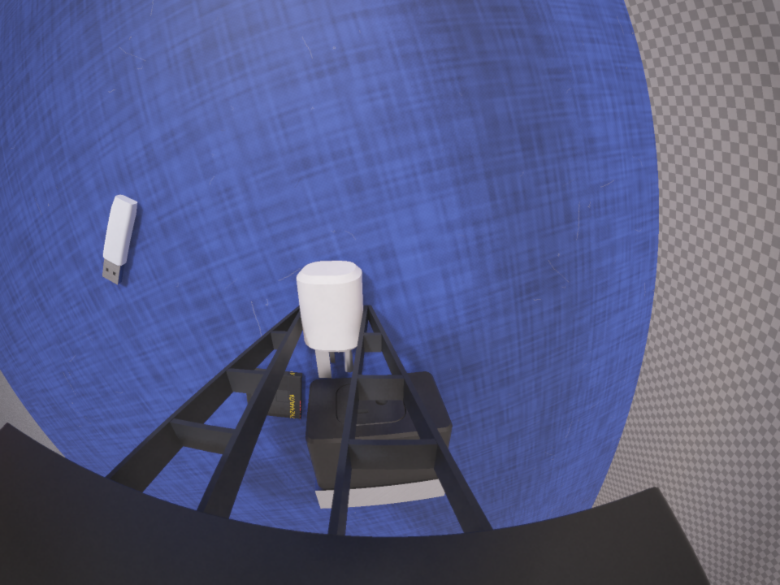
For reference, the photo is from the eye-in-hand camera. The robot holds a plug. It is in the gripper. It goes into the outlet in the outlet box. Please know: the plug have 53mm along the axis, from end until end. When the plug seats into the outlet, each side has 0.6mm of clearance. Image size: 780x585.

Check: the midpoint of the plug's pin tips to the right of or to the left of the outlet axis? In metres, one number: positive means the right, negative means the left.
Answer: -0.0146
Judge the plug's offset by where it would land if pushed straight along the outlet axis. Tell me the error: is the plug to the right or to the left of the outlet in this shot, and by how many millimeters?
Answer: To the left, 14.6 millimeters
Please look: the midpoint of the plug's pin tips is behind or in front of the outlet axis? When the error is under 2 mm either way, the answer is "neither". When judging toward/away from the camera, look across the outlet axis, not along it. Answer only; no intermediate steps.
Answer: behind
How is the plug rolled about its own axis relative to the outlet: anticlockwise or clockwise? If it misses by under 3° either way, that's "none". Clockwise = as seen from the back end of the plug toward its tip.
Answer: clockwise
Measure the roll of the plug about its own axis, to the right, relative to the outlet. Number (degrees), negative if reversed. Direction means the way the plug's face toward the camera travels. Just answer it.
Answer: -8
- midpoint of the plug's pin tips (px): [337, 370]
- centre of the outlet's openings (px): [369, 401]
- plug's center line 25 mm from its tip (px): [333, 326]
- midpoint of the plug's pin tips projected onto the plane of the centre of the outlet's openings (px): [340, 390]
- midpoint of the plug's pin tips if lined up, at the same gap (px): [368, 380]
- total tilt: 0°
